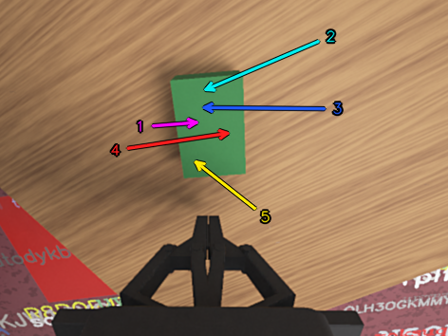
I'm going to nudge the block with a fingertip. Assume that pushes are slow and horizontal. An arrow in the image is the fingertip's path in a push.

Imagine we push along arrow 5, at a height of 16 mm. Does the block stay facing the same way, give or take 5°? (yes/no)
no
